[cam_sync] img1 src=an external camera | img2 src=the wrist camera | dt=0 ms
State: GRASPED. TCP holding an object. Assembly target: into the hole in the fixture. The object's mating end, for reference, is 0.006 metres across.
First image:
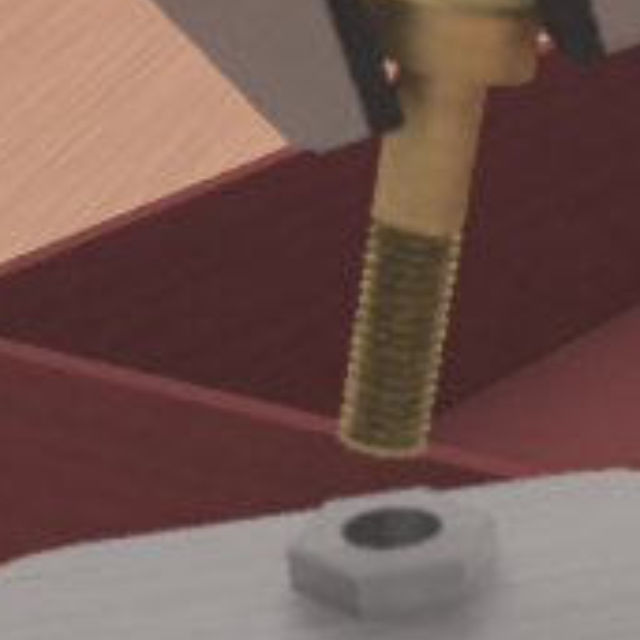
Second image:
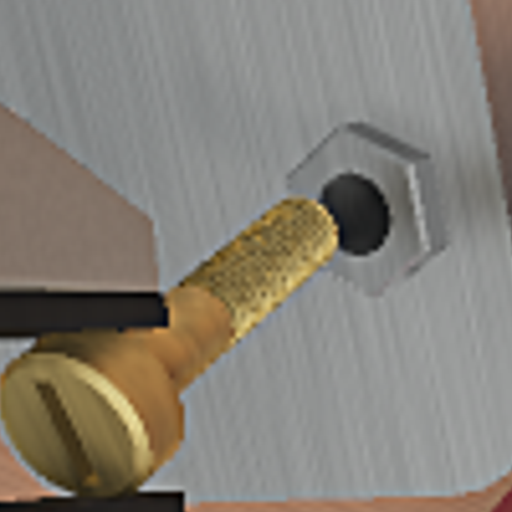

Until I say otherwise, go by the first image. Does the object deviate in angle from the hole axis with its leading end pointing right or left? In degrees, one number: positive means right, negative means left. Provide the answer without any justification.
-14

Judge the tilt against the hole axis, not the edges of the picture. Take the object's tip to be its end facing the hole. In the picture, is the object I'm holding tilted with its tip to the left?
Yes

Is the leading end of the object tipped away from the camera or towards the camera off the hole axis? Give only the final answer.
towards
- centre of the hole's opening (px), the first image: (391, 527)
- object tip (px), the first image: (381, 441)
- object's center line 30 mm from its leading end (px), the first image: (452, 4)
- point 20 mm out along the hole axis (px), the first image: (360, 250)
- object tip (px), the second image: (306, 228)
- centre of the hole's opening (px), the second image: (354, 214)
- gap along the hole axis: 6.5 mm
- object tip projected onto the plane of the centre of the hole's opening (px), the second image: (351, 214)
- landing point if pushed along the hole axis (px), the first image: (391, 529)

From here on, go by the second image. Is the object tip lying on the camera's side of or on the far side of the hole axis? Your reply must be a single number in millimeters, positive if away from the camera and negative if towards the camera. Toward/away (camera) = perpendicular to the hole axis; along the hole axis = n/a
0.2
